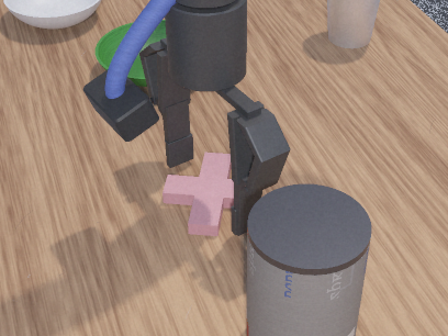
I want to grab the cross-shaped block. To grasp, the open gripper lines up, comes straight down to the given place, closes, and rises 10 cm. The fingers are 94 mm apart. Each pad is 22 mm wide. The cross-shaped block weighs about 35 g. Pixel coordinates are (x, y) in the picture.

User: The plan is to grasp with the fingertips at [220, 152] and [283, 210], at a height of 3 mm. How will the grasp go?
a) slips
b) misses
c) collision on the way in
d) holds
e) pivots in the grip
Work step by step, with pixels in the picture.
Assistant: Way in: clear.
The fingers overlap it by 8 mm from their tips.
They meet a corner or a slope.
That's too steep for friction to hold.
Answer: a
